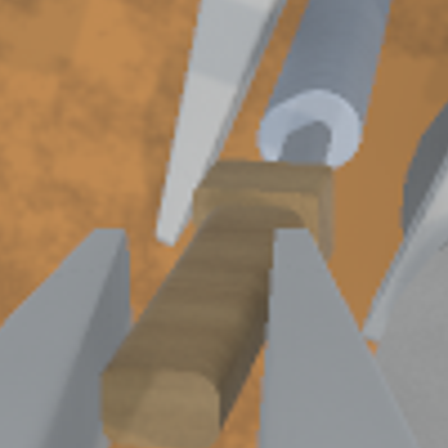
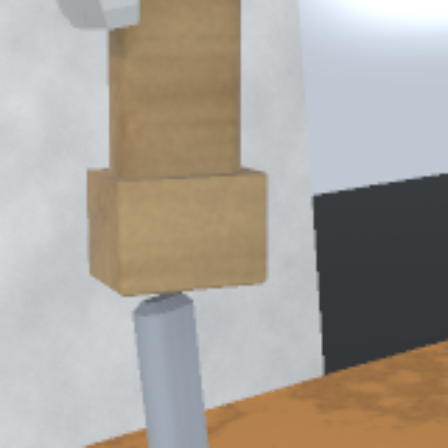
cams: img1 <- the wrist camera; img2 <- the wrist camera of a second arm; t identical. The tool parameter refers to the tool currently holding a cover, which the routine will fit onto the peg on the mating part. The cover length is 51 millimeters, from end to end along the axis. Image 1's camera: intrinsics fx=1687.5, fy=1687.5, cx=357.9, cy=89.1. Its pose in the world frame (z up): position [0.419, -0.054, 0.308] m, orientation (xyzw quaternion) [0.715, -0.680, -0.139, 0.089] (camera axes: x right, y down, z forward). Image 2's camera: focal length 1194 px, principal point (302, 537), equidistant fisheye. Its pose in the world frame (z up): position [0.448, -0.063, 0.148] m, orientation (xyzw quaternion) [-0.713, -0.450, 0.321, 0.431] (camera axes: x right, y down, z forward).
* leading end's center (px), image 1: (274, 206)
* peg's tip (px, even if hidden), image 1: (287, 206)
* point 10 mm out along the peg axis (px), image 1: (277, 240)
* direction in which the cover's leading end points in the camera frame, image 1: [0.16, -0.29, 0.94]
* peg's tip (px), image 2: (162, 296)
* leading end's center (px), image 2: (176, 279)
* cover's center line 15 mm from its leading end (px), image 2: (174, 121)
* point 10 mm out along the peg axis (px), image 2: (151, 194)
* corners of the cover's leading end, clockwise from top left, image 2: (87, 275), (224, 262), (269, 284), (121, 298)
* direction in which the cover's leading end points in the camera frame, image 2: [-0.01, 0.91, 0.41]
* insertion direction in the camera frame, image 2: [0.07, 0.90, 0.42]
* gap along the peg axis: 0.0017 m
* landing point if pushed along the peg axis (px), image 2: (177, 295)
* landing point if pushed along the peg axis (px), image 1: (276, 200)
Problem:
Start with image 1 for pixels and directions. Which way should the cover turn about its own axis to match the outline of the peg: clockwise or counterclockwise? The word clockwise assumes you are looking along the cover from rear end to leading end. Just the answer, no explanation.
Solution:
counterclockwise
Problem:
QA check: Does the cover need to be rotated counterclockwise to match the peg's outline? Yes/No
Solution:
Yes
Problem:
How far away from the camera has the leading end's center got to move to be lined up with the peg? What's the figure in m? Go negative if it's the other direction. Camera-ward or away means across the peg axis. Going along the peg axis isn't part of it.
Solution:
+0.0003
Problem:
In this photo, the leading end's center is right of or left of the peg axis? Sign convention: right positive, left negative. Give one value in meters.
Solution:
-0.0015
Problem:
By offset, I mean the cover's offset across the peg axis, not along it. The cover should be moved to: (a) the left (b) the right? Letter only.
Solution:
b
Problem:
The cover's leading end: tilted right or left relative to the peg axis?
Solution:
right
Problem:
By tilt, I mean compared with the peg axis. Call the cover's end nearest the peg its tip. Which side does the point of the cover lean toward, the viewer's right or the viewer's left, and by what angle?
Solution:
The viewer's right, 4.9°
